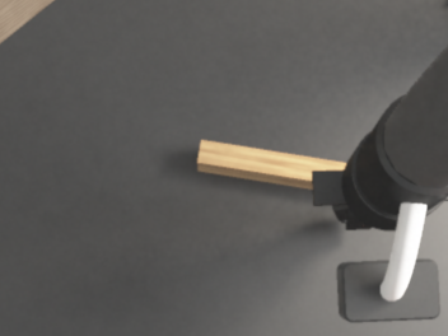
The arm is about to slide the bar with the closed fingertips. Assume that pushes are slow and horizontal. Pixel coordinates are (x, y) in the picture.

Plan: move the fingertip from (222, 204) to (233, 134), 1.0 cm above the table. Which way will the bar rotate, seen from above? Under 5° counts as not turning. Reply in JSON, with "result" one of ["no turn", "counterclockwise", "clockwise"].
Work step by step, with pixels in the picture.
In the picture, it goes mostly up.
The center of mass is at (280, 168).
The push's line passes left of the center of mass.
Pushing up, left of the center of mass, turns it clockwise.
Answer: {"result": "clockwise"}
